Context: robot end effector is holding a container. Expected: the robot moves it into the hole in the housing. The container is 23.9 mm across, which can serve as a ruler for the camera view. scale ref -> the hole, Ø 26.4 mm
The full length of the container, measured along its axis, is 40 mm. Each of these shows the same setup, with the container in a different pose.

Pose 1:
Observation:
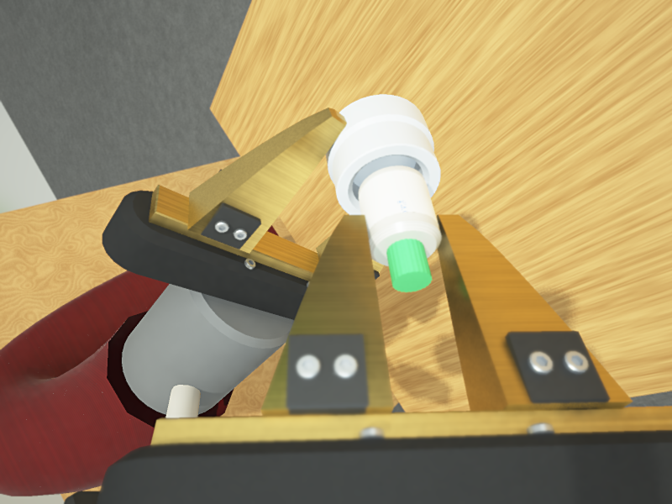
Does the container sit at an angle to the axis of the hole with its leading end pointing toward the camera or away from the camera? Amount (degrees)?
1° toward

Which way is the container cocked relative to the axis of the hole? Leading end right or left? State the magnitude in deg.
3° right

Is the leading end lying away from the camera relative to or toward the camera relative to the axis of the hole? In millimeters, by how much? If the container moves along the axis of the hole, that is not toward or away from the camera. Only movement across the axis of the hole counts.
3.0 mm toward

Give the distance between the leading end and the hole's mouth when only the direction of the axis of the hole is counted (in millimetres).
3.2

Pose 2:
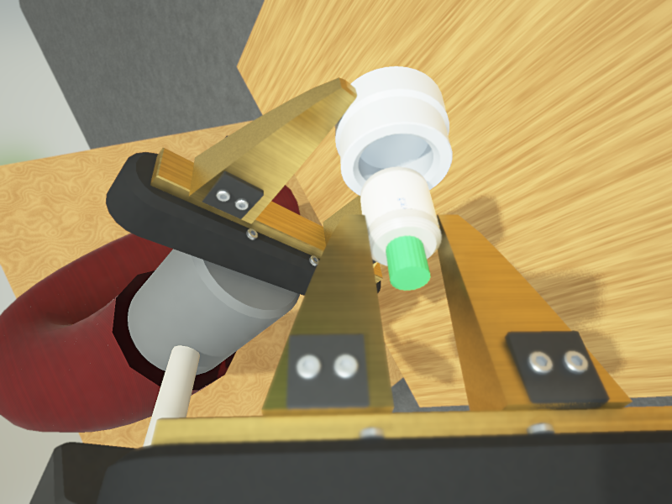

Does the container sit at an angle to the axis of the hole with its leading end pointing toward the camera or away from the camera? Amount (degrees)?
7° away

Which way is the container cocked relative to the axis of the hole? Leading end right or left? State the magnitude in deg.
2° left

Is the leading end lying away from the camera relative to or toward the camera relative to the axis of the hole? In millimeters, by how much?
6.8 mm away

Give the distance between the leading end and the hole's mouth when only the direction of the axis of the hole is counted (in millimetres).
4.3

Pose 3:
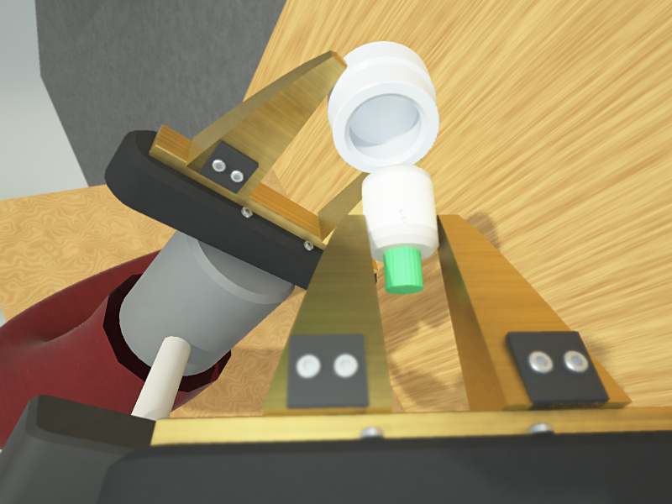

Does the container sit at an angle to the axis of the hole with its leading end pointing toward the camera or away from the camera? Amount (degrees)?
19° toward

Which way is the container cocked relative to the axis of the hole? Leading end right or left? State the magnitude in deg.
6° right

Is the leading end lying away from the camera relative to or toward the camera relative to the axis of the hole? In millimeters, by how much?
7.1 mm away

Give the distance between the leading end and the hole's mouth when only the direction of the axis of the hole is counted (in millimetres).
18.1

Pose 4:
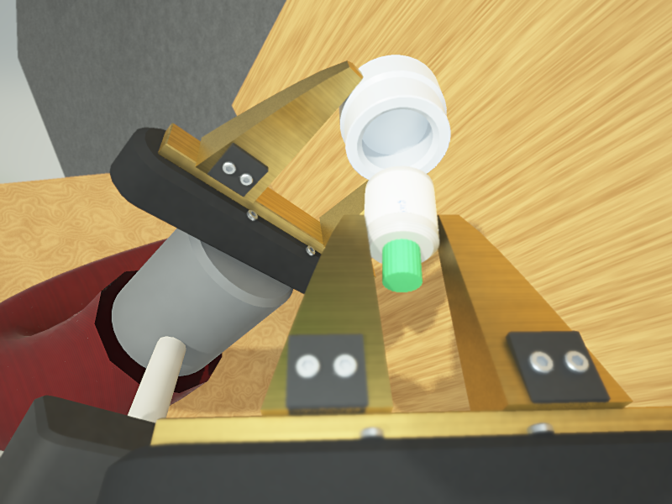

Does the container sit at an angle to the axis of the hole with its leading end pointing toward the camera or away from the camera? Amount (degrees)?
4° toward

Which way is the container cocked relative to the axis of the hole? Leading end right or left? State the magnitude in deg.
7° right

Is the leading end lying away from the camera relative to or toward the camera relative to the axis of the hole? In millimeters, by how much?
5.8 mm away

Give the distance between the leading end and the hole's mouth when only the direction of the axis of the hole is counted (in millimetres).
16.2

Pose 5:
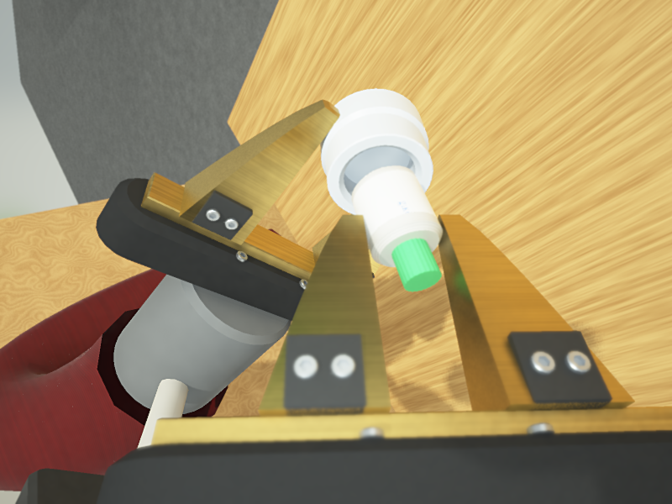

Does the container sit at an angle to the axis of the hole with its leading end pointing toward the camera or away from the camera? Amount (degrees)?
9° toward

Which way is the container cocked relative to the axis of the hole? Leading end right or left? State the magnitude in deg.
8° left

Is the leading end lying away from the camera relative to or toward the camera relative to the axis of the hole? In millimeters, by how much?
0.8 mm toward

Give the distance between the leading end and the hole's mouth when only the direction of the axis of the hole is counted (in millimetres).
4.8

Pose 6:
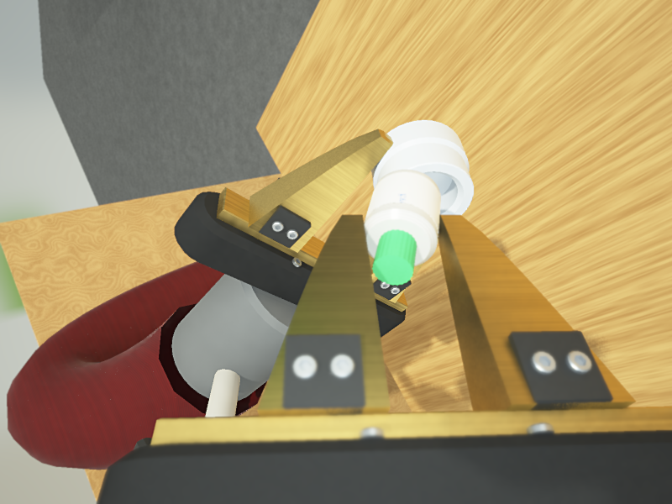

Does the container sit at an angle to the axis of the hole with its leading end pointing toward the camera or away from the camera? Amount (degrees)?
12° away

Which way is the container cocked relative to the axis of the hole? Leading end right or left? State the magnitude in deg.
12° right

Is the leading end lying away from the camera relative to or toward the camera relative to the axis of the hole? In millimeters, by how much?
19.3 mm toward

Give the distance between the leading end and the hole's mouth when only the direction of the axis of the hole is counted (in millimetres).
14.6

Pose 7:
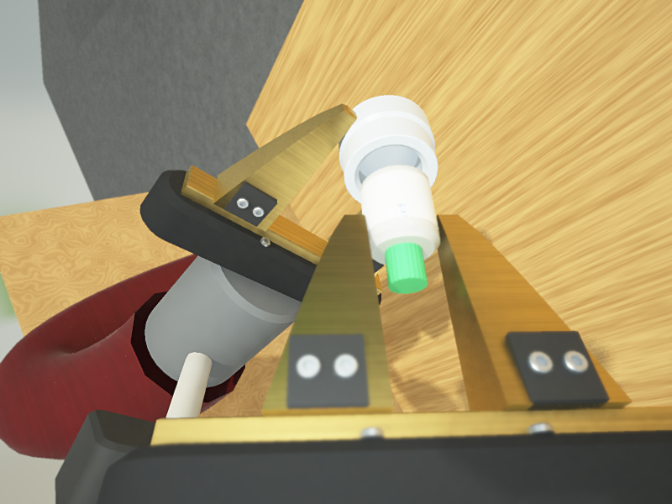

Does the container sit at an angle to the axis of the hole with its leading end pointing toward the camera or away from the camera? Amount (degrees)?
11° toward

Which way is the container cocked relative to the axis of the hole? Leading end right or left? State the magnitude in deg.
3° right

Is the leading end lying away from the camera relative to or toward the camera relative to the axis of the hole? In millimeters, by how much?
13.9 mm toward

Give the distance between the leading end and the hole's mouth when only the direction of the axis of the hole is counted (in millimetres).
21.5

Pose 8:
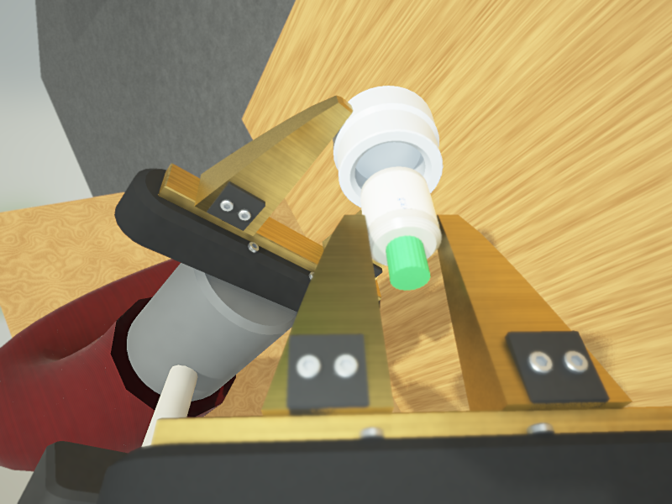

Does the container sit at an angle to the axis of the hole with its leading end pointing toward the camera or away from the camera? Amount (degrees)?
0°

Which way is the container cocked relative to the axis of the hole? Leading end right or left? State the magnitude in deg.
0°

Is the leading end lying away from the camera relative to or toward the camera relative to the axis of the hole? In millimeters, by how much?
0.0 mm

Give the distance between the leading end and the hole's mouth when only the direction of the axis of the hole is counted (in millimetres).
8.2
